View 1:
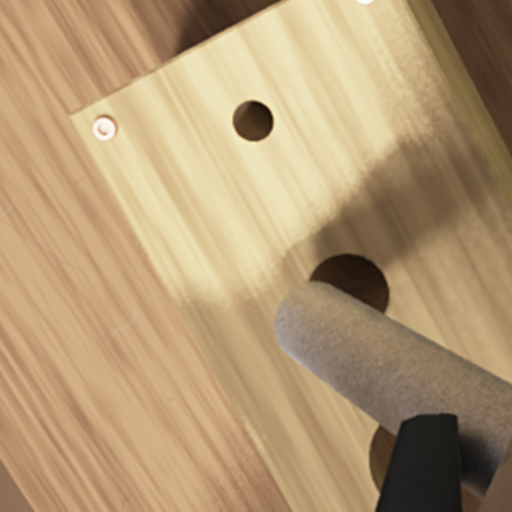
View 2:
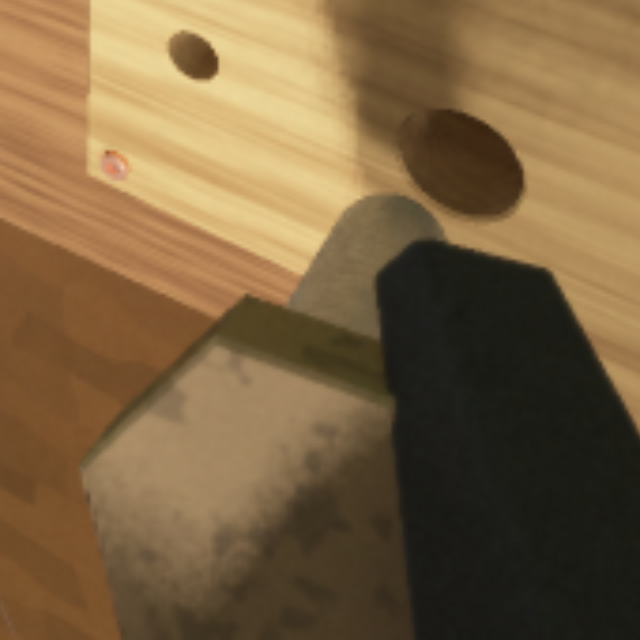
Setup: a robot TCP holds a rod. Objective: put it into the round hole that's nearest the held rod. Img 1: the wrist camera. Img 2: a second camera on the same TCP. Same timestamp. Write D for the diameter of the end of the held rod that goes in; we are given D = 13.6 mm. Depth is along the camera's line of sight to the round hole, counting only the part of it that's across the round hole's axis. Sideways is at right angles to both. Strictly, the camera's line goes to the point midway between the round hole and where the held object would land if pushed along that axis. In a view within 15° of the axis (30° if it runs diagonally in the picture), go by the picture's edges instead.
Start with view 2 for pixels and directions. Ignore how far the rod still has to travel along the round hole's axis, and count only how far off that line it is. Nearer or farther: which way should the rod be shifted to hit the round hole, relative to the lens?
Nearer

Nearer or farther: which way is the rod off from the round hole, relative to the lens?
Farther

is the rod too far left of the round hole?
yes

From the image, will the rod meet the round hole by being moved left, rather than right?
No

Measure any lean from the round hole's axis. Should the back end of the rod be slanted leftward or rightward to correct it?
It should be slanted leftward.

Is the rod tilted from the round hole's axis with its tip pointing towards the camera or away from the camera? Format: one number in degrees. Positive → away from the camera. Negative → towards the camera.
34

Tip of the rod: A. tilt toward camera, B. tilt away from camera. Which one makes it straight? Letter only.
A

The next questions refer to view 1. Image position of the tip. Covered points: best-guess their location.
(307, 318)

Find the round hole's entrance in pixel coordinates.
(347, 295)

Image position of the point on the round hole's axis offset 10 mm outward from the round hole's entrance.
(340, 315)

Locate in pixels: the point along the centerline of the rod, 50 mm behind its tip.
(468, 421)

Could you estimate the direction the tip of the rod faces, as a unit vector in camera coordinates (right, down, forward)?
[-0.50, -0.07, 0.86]

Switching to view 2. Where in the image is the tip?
(390, 248)

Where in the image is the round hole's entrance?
(458, 166)

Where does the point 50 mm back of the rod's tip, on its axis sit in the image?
(333, 384)

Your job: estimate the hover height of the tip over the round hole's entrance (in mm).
12.4 mm

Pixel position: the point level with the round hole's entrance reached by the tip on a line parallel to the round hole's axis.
(431, 185)

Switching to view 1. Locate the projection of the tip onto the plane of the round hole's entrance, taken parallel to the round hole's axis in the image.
(318, 292)

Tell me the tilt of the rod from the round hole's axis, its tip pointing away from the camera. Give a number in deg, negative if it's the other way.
17
